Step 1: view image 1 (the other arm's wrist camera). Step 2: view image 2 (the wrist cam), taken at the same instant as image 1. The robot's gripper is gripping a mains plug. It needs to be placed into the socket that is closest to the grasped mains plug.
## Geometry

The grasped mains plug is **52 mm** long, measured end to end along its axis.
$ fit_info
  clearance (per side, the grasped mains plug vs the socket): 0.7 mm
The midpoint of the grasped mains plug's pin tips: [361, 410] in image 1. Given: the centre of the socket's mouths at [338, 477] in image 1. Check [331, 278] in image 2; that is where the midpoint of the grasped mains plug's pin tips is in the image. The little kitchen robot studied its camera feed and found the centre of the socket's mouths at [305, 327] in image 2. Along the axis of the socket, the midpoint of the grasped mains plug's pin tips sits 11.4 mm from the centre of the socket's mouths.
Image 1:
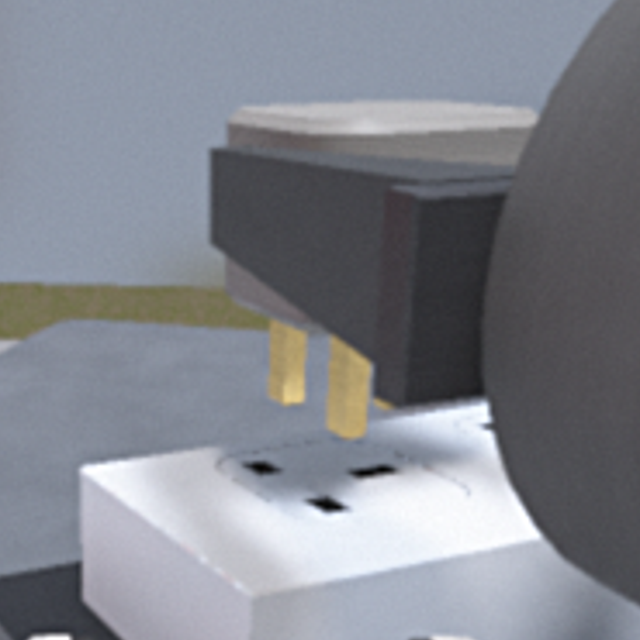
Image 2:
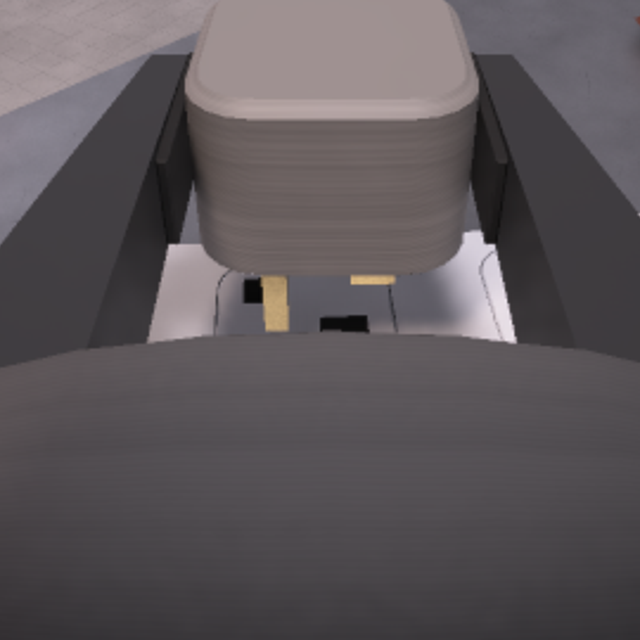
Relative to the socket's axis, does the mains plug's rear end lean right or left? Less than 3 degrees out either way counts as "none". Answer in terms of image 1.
none
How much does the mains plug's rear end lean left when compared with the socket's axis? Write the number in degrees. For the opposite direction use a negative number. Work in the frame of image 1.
0
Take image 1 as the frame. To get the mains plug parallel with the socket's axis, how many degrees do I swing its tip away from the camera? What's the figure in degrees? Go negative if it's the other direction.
0
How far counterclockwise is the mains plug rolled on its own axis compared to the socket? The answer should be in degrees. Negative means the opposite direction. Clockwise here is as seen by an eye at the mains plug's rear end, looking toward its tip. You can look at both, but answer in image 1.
-4
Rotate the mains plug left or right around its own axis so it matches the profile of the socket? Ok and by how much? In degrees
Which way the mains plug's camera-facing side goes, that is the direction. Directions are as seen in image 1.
4 degrees right
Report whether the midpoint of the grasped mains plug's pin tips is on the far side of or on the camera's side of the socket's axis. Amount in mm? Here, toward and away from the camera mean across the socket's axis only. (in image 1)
4.4 mm to the far side
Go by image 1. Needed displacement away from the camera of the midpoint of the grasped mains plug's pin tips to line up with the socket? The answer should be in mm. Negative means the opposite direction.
-4.4
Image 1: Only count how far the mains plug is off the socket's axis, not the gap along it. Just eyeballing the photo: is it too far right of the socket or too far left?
It's too far right.
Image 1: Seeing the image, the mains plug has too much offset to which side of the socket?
The right
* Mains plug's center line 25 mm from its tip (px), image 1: [370, 271]
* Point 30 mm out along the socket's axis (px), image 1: [348, 313]
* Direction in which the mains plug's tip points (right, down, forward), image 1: [0.02, 0.92, 0.38]
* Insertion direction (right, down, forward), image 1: [0.02, 0.92, 0.38]
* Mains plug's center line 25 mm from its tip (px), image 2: [331, 173]
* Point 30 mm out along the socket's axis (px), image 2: [302, 210]
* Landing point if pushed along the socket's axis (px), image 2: [331, 320]
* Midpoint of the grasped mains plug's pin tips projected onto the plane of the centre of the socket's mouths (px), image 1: [357, 470]
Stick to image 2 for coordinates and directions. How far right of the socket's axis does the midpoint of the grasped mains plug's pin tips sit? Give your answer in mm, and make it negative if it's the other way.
5.1
